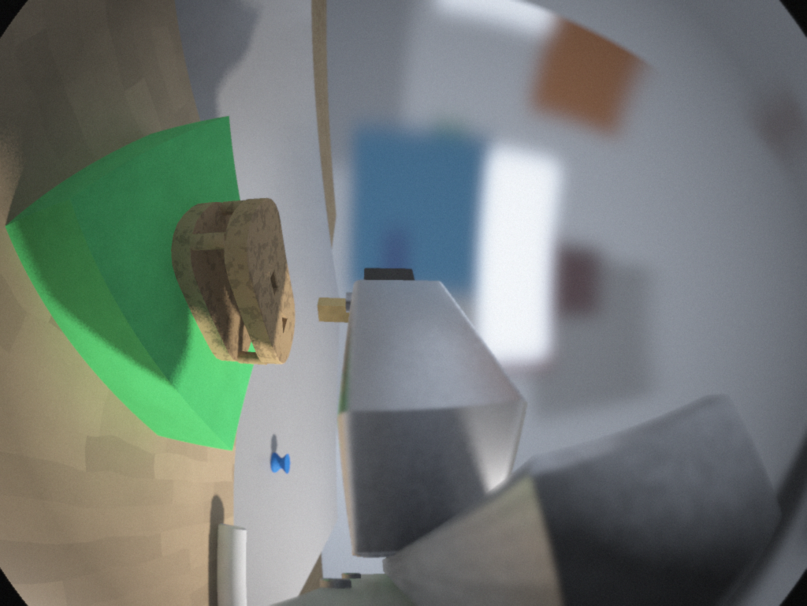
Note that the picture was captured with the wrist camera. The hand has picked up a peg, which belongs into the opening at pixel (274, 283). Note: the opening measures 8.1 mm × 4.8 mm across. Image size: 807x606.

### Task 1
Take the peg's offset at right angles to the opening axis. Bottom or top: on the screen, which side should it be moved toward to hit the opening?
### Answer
top

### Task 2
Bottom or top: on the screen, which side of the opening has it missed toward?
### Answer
bottom
